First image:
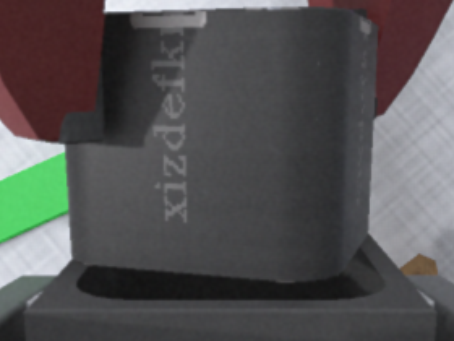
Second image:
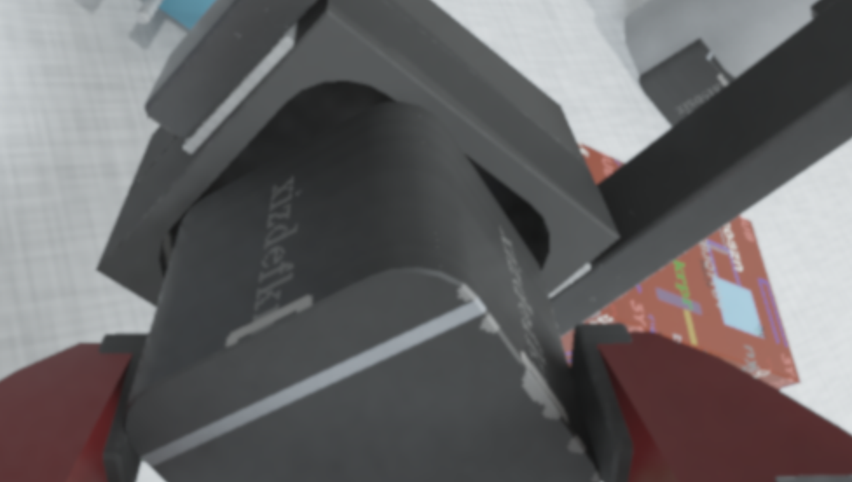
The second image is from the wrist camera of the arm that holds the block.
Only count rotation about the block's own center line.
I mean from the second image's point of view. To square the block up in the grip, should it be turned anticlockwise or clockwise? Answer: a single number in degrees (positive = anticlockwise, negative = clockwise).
-31
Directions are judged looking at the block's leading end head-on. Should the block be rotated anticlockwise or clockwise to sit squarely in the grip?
Anticlockwise
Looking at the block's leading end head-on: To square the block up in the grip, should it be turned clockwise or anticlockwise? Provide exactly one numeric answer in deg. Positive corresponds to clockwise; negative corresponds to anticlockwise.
-31
